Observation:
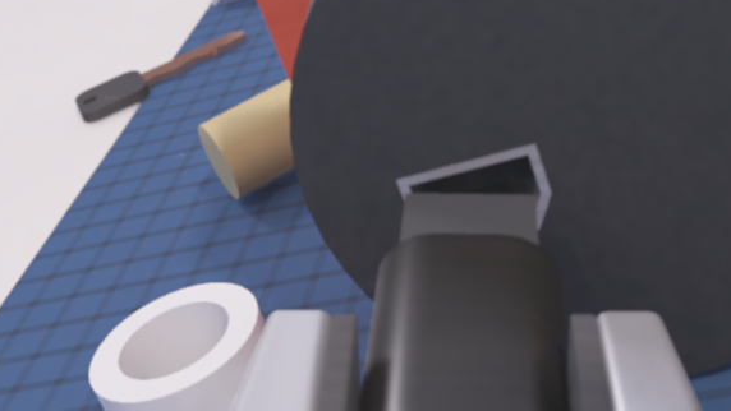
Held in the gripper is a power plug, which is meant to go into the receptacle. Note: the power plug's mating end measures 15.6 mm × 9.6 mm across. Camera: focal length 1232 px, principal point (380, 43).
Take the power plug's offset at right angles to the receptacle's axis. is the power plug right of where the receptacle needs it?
no
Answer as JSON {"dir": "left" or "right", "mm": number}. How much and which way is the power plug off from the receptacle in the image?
{"dir": "left", "mm": 1.1}
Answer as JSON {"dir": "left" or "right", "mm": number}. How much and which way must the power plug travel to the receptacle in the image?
{"dir": "right", "mm": 1.1}
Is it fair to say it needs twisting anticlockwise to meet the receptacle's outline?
Yes
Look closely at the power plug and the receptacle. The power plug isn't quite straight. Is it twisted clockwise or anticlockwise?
clockwise
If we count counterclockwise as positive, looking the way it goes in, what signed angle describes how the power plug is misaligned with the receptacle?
-17°
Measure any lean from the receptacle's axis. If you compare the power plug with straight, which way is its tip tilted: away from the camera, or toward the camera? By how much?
Toward the camera, 2 degrees
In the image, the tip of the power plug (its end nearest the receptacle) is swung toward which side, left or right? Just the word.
right
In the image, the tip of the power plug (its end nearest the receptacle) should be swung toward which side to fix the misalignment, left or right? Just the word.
left
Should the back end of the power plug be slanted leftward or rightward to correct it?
It should be slanted rightward.
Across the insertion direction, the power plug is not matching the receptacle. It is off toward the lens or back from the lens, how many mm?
Toward the lens, 1.1 mm.
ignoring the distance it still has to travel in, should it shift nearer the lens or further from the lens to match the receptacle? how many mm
further from the lens, 1.1 mm
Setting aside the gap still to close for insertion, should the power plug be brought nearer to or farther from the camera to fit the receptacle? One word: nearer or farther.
farther
